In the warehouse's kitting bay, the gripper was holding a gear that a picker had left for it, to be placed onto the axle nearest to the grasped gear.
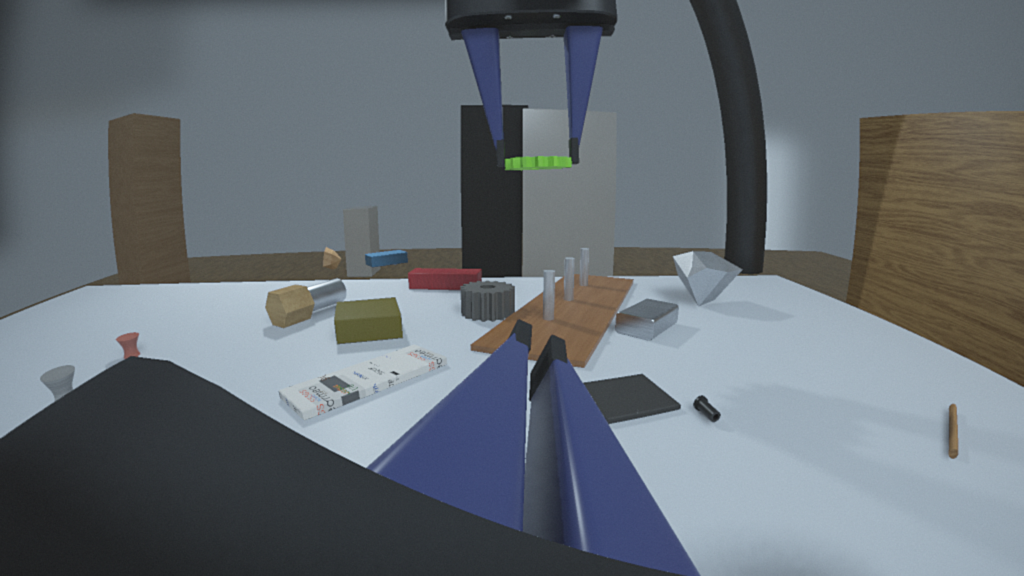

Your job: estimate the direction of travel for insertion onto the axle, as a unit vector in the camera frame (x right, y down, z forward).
[0.00, 0.97, 0.24]
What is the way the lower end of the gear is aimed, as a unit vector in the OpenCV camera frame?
[0.04, 0.98, 0.21]
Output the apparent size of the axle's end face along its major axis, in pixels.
12 px
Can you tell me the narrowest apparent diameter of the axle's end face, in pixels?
2 px
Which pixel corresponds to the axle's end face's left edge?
(543, 270)
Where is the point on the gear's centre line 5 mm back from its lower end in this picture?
(537, 161)
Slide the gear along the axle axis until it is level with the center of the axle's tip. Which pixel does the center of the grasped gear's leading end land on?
(537, 272)
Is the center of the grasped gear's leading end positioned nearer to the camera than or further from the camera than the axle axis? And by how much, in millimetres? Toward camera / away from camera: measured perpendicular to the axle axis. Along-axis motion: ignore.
Can't tell exactly from this view: probably between 11.0 mm nearer and 5.0 mm further. A closer look or another angle would help.
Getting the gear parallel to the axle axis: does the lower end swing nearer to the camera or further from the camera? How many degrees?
Further, 1°
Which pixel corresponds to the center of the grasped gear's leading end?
(538, 168)
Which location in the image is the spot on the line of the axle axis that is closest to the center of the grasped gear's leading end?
(550, 168)
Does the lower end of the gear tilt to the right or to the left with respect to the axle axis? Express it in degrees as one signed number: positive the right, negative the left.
2
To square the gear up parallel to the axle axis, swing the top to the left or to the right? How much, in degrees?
Right, 2°
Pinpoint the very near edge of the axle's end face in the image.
(549, 272)
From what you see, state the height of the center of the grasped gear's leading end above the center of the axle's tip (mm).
77.5 mm
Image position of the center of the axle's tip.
(549, 271)
